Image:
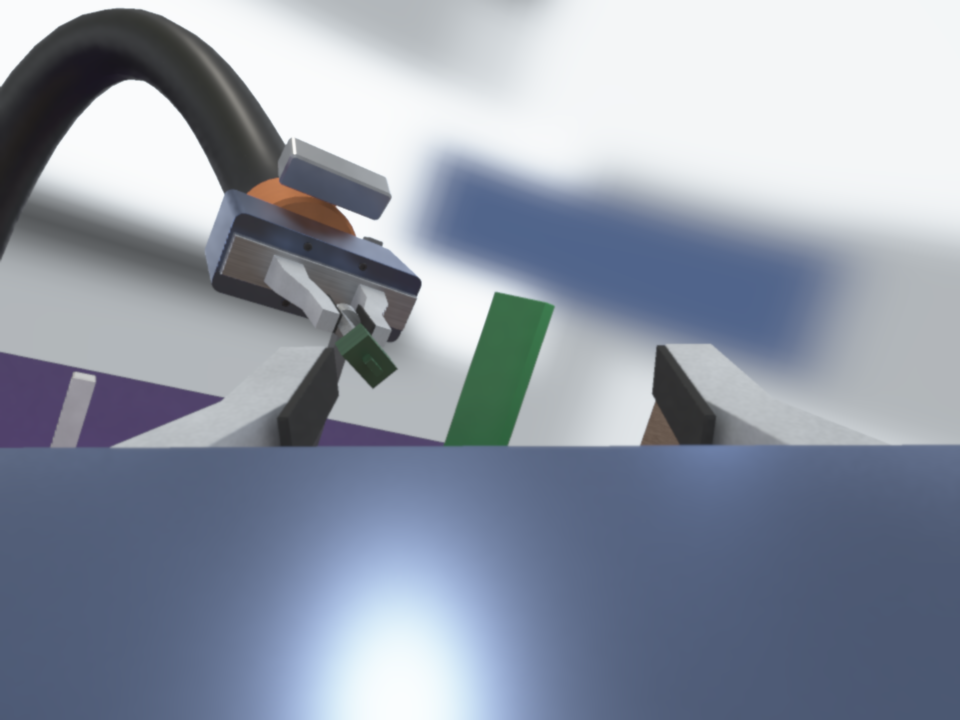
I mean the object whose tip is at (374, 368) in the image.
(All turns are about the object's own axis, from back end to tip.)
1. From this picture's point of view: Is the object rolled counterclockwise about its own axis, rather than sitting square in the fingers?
No

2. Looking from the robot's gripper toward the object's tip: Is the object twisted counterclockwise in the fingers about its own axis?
Yes

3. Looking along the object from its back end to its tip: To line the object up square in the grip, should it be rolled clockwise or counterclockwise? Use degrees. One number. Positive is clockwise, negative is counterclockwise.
30

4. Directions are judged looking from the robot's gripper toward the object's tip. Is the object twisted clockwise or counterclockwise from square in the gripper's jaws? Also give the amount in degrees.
Counterclockwise, 30 degrees
